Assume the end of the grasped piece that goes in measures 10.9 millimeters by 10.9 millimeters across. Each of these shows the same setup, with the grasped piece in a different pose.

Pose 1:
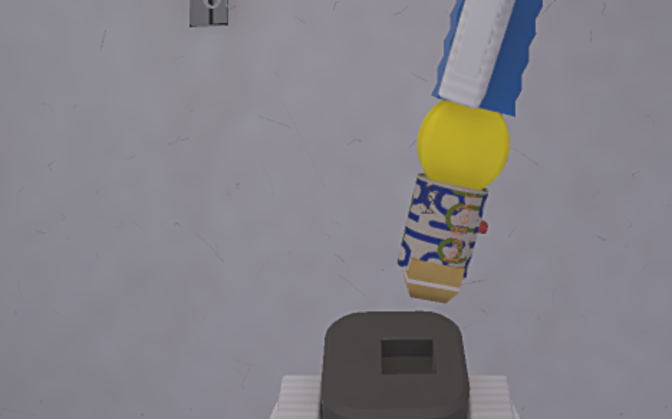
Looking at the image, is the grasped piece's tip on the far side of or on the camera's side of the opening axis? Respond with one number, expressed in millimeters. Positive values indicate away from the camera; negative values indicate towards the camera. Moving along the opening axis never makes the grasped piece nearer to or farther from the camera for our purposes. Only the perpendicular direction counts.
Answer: +3.3
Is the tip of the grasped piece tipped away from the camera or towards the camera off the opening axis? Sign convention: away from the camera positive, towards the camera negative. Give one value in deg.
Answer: -17
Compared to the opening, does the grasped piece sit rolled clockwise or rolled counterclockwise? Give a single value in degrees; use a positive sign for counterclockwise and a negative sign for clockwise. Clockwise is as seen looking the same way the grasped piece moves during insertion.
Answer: +2
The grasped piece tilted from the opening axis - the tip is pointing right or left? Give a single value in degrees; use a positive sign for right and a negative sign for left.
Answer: -12
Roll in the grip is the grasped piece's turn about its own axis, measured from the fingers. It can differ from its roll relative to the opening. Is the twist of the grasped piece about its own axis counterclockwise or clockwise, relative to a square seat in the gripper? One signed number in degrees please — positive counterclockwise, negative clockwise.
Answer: +18
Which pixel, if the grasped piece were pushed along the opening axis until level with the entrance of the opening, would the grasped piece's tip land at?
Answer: (423, 345)

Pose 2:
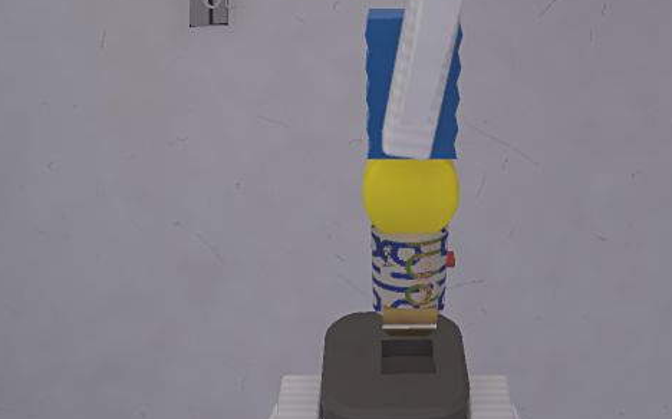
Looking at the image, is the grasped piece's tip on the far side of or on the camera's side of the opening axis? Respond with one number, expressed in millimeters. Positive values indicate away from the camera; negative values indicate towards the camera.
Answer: 0.0
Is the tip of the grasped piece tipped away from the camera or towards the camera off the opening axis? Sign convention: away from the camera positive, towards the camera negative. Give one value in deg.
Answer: 0
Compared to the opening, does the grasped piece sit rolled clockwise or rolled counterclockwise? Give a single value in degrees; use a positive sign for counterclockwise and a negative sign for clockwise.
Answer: 0
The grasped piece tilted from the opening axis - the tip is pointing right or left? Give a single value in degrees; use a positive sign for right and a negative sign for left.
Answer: 0
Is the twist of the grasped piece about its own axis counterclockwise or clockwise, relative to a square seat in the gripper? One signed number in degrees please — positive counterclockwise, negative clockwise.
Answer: 0
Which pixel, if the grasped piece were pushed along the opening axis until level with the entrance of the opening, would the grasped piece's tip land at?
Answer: (407, 355)

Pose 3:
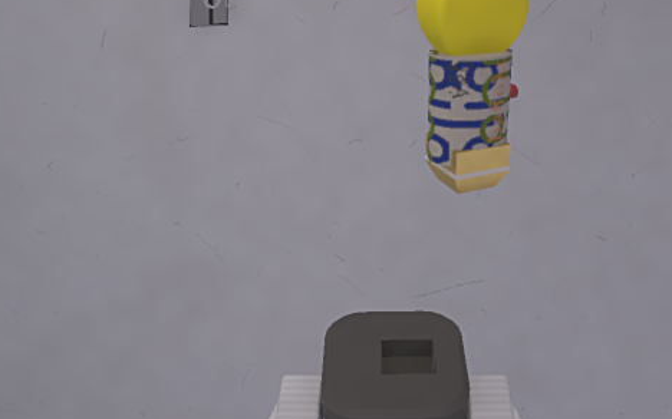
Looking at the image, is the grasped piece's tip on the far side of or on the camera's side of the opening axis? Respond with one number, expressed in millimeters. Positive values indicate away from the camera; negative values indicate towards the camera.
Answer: -1.9
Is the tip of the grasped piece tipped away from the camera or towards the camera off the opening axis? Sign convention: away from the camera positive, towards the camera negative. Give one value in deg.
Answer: -3
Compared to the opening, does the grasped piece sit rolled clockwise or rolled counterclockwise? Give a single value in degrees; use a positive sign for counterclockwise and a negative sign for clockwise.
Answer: +25
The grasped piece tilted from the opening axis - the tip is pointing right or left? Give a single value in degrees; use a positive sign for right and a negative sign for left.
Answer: 0
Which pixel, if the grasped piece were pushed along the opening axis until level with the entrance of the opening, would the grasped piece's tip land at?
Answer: (453, 363)

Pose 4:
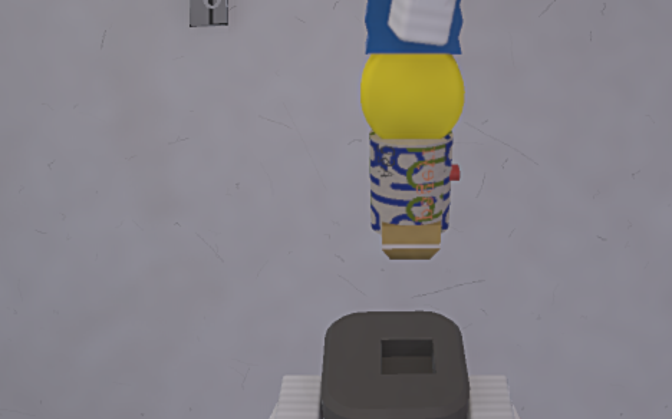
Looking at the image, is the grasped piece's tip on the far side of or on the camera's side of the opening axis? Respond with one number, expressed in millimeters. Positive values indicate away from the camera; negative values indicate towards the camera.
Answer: +0.1
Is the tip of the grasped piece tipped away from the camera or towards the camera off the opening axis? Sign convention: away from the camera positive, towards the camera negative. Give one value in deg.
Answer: 0
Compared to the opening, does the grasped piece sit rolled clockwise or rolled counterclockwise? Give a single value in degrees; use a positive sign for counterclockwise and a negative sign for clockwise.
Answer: 0
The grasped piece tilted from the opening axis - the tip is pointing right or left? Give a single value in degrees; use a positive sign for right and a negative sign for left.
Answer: 0
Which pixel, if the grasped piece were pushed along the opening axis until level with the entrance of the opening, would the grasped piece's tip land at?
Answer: (407, 354)

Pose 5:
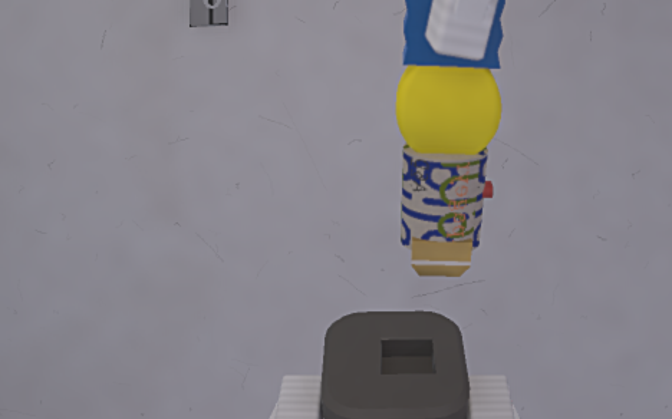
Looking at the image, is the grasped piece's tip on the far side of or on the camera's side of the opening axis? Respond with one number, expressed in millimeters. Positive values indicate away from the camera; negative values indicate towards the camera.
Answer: -3.3
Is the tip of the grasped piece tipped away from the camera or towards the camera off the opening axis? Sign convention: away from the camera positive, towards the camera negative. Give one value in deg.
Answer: -2
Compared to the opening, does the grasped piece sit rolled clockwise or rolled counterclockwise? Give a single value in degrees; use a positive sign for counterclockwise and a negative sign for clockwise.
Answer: -2
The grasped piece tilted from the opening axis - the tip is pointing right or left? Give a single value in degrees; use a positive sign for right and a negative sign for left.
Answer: -1
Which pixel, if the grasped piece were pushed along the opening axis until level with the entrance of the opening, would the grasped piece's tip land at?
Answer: (433, 366)

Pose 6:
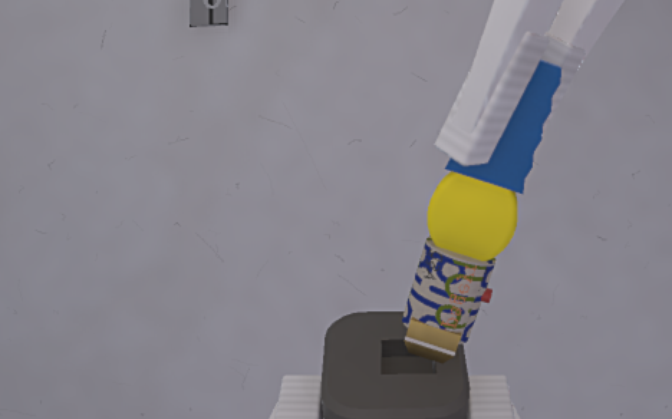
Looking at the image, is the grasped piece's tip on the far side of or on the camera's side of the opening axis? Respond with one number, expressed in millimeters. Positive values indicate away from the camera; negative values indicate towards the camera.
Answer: -0.2
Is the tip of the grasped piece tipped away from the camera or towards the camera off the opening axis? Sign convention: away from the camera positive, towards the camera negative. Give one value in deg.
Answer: -11
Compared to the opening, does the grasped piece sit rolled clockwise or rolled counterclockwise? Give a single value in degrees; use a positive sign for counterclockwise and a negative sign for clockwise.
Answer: -13
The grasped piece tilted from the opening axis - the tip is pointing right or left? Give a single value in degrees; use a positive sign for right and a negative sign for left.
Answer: -14
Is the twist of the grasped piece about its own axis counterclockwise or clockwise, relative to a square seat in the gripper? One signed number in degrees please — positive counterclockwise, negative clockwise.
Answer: +25
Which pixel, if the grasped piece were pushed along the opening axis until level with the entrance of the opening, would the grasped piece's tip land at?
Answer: (427, 356)

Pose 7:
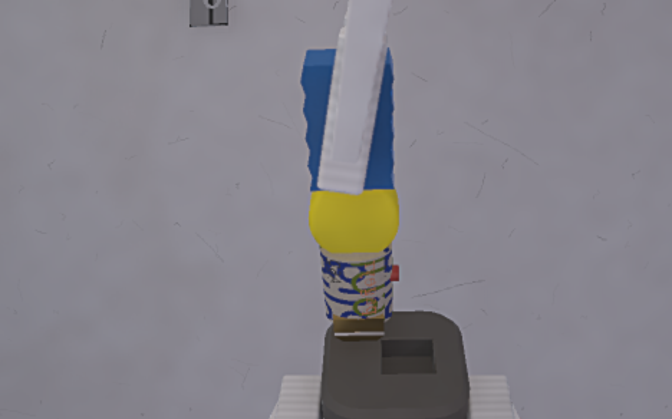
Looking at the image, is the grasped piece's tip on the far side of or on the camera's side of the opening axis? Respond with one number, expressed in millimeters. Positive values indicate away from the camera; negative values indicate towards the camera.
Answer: +8.2
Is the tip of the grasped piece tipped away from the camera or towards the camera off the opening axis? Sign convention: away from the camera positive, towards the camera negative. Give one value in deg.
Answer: +6
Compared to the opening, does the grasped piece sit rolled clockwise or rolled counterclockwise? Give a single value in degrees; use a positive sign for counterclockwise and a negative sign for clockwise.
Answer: 0
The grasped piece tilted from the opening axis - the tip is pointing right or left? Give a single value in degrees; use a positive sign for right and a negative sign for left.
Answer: 0
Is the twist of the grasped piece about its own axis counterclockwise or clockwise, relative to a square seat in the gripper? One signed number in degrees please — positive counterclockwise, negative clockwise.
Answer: 0
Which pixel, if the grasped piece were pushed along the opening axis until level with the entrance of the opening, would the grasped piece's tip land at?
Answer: (360, 332)

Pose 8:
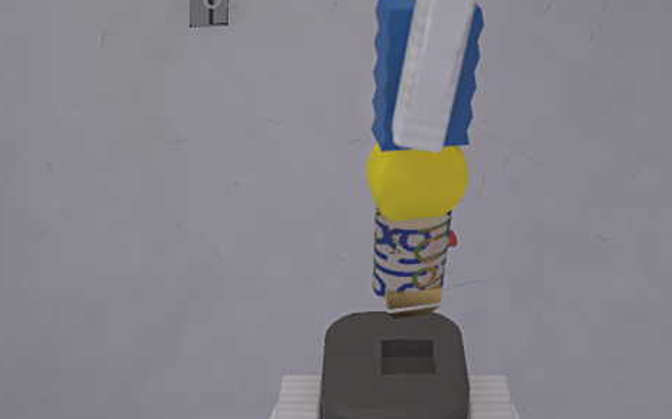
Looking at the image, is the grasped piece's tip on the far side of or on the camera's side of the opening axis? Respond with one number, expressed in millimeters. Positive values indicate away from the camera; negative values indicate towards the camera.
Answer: +2.9
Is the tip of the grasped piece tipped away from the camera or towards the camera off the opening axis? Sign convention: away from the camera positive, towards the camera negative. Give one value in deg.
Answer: +6
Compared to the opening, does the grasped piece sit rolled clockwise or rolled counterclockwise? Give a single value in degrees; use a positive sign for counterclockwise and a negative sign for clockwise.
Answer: +13
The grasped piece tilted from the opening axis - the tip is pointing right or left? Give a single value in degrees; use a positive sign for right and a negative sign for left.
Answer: -3
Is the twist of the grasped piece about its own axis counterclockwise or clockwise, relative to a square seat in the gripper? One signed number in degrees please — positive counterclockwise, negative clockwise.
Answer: +13
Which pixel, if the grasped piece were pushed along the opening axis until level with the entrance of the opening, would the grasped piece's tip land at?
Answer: (405, 346)
